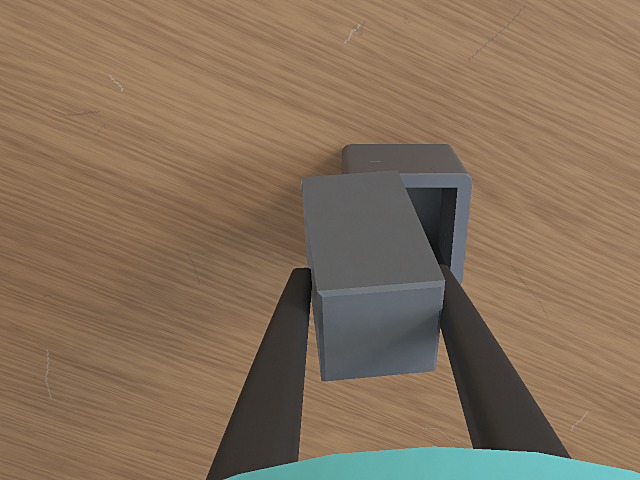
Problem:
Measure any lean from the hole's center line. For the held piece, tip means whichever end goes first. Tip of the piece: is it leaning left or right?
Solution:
Left.
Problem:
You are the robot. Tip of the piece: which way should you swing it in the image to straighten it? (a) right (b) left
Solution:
a
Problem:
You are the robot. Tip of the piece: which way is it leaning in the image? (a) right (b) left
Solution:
b
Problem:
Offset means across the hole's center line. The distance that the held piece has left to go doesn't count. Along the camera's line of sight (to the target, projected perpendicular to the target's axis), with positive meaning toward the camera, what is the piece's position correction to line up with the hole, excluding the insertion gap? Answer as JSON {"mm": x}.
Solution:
{"mm": -12.0}
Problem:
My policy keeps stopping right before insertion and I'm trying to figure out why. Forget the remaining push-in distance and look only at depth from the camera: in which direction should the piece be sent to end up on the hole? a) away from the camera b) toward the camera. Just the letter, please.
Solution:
a
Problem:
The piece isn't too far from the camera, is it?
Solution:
No, it isn't.
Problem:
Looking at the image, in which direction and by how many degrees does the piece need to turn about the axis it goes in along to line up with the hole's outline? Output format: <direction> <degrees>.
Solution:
clockwise 2
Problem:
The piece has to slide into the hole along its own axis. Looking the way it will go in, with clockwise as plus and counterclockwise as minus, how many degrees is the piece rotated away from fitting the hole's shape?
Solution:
-2°
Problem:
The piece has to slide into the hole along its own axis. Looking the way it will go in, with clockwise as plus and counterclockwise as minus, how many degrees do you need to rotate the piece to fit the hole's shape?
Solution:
+2°
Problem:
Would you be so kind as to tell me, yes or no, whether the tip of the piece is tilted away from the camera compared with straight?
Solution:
No
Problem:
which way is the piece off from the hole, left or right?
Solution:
left
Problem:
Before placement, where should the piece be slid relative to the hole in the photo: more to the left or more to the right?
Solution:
It should be slid more to the right.
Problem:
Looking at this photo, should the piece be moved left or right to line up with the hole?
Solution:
It should be moved right.
